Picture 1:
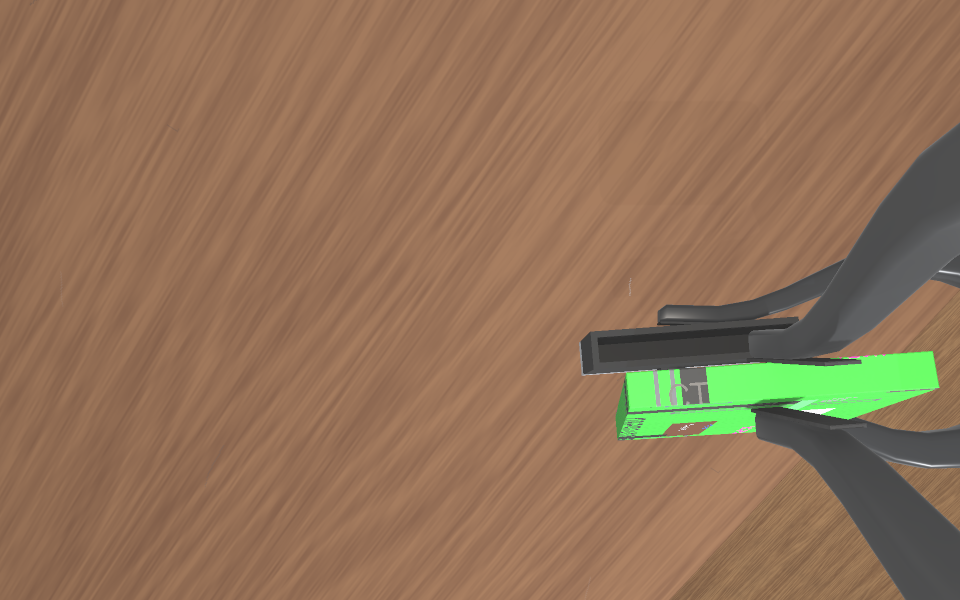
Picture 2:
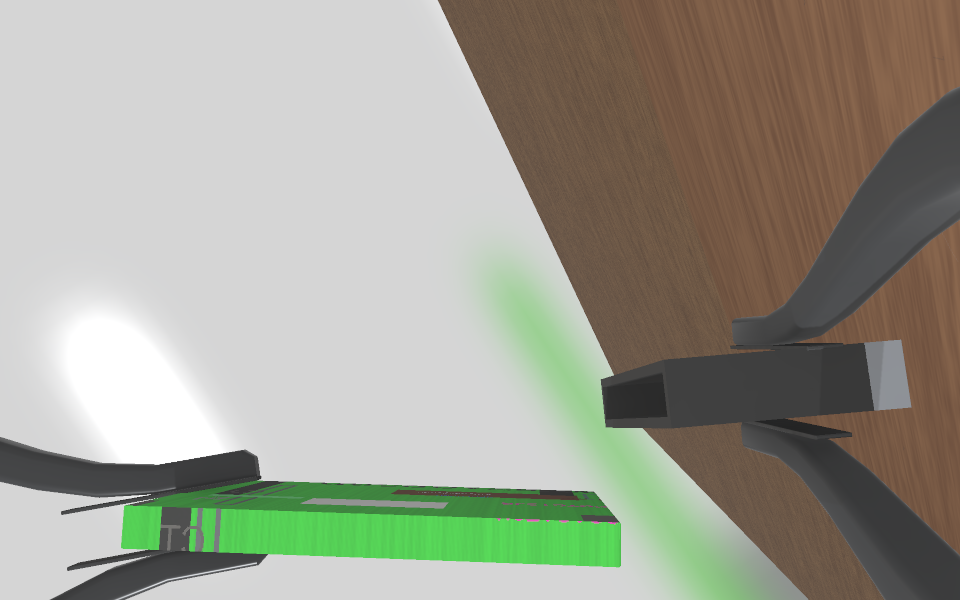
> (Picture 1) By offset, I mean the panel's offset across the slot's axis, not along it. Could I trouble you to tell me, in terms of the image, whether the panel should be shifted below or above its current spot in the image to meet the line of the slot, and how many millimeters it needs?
Above, 21.8 mm

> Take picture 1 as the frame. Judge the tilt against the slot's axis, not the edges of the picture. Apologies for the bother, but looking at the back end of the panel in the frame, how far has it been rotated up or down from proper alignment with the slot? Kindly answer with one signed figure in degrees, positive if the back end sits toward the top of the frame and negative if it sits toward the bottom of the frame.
+6°

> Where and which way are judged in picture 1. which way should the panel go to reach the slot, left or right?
left

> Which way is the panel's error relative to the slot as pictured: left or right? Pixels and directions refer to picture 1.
Right

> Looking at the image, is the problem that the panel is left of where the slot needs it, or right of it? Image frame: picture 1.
It's right of it.

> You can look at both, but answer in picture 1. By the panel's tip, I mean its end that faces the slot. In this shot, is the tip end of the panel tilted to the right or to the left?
It's tilted to the right.
